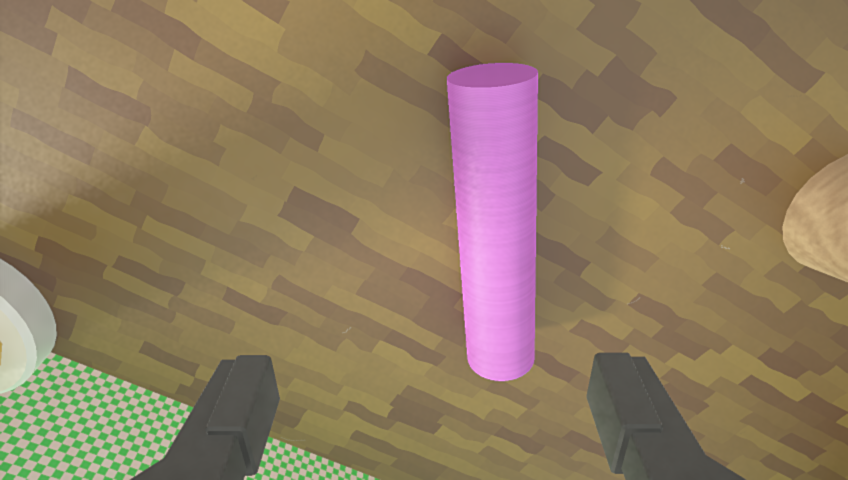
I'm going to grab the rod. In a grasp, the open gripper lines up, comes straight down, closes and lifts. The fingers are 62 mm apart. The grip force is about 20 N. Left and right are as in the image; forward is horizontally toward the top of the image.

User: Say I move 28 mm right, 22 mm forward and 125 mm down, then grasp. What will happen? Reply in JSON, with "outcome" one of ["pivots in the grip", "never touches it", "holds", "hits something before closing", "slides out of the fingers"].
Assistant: {"outcome": "holds"}

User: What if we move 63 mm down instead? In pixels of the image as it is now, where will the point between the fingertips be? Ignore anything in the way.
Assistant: (430, 220)

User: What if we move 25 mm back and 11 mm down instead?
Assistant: (431, 418)

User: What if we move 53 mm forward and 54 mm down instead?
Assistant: (432, 41)

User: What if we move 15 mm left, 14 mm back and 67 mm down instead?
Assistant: (381, 253)

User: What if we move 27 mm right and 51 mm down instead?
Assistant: (528, 241)

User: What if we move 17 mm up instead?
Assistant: (433, 448)

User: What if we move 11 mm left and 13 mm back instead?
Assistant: (381, 419)

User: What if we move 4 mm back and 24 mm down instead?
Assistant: (431, 312)
